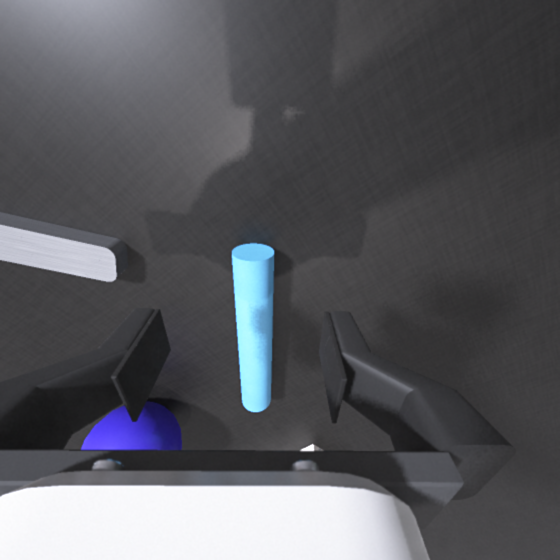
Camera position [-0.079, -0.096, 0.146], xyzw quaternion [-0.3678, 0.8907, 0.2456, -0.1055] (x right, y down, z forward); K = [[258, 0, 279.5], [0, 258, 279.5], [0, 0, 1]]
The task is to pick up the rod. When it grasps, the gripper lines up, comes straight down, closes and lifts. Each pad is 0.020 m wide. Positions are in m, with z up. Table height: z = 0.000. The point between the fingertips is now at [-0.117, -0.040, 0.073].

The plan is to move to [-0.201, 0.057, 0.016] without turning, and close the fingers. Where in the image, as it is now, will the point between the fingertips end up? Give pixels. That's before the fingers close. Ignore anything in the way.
[252, 401]

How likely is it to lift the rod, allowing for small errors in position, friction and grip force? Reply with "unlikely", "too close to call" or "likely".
too close to call

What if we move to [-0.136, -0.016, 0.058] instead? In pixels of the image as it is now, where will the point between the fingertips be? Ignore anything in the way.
[243, 357]

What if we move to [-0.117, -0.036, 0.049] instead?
[243, 300]
